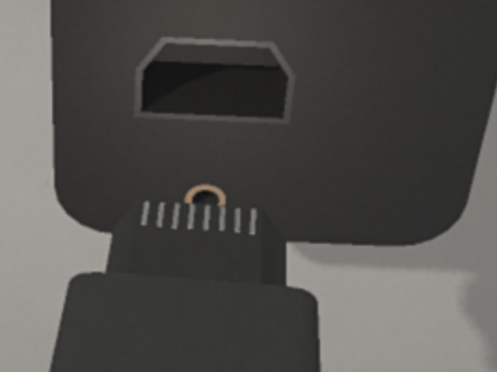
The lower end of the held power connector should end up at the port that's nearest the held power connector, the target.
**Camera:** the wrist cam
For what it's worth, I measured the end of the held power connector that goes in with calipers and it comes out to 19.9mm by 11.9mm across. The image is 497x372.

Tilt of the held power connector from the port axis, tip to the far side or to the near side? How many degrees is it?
0.0°

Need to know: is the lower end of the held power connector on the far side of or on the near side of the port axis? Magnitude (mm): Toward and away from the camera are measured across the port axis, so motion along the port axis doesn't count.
Near side, 1 mm

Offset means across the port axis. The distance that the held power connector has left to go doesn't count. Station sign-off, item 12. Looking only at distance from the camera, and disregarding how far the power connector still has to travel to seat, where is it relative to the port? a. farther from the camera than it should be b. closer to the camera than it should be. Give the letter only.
b

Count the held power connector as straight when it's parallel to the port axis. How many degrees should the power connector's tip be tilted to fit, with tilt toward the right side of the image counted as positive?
-3.9°

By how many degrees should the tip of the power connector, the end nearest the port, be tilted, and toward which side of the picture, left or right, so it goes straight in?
3.9° to the left
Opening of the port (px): (214,80)
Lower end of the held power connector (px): (199,240)
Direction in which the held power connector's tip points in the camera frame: [0.08, -0.50, 0.86]
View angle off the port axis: 38.7°
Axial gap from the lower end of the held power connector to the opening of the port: 30 mm
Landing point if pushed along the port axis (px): (198,76)
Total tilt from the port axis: 3.9°
